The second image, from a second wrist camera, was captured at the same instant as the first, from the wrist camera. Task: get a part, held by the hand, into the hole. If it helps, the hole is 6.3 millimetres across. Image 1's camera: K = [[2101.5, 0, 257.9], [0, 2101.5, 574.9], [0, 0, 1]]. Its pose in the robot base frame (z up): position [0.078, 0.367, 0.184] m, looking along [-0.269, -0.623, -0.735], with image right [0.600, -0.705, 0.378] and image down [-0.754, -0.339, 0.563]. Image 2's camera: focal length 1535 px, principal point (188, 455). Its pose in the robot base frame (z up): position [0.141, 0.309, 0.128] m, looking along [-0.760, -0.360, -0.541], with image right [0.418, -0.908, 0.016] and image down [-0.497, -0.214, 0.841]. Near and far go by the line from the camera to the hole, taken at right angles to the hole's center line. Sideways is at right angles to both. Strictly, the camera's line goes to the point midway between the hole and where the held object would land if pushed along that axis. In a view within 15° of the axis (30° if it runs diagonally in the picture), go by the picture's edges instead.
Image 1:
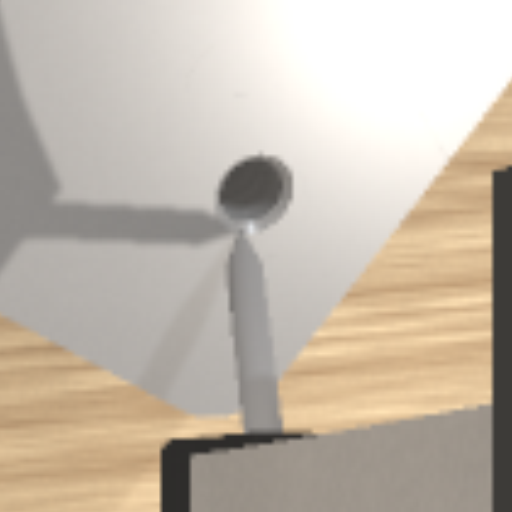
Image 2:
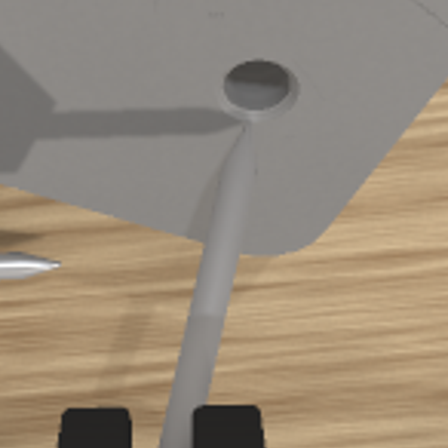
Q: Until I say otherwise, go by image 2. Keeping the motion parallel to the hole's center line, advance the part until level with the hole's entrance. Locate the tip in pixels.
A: (250, 120)

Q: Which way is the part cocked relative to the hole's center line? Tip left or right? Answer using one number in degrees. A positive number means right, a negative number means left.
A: 14.2

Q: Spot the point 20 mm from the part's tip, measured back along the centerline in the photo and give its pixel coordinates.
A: (207, 315)

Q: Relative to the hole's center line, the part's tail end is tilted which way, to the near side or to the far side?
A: Far side

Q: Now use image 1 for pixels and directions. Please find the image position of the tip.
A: (240, 231)

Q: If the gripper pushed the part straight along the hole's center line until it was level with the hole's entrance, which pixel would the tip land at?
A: (239, 230)

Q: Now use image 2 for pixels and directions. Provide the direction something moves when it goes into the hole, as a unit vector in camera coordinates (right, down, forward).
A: [-0.02, -0.84, 0.54]

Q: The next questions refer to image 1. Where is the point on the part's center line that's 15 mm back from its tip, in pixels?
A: (253, 344)

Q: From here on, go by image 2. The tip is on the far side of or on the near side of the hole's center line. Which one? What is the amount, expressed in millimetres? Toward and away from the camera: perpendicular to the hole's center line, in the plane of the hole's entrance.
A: 4 mm to the far side

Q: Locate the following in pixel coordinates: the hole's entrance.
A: (257, 91)

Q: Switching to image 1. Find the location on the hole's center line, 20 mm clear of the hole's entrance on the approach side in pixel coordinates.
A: (343, 296)

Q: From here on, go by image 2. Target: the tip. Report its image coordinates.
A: (250, 122)

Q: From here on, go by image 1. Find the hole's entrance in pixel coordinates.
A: (254, 194)

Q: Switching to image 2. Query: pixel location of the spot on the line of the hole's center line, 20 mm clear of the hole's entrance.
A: (266, 257)
